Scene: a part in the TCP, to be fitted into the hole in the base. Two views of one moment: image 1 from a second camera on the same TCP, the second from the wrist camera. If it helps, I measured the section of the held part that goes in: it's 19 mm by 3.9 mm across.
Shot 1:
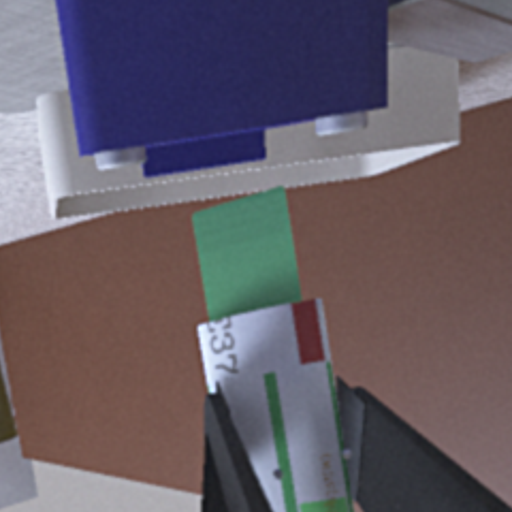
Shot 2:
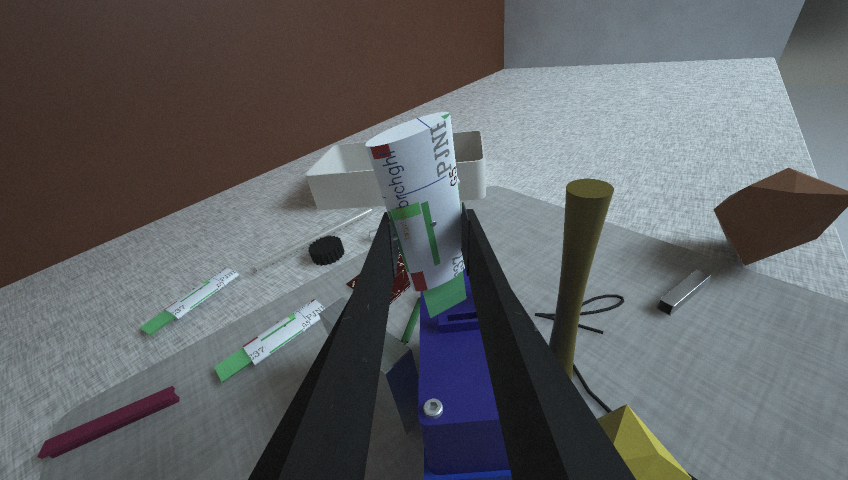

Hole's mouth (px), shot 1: [203, 169]
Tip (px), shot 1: [239, 201]
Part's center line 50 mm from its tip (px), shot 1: [280, 451]
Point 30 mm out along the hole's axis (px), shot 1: [217, 322]
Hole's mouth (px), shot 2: [462, 316]
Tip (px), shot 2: [446, 305]
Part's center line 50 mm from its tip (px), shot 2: [429, 225]
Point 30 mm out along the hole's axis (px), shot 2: [456, 260]
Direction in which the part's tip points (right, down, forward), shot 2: [0.17, 0.70, 0.70]
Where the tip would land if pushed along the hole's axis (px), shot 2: [448, 317]
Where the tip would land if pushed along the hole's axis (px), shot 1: [236, 163]
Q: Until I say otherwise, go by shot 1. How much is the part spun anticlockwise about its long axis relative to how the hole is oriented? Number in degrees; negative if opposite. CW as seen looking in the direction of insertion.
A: 24
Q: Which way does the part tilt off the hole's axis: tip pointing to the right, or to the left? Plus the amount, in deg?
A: Left, 5 degrees
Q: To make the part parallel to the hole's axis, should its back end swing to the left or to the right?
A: Left
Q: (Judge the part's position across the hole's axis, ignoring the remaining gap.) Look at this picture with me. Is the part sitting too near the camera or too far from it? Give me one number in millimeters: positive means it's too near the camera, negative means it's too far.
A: -1.2 mm
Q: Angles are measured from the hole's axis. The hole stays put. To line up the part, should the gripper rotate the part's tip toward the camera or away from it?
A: Rotate the tip 19° toward the camera.
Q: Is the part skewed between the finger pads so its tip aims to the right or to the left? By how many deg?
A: Left, 8 degrees
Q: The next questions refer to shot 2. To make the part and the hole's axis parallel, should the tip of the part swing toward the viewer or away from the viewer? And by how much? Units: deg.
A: Toward, 19 degrees
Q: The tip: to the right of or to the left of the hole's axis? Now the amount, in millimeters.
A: Left, 6.5 mm
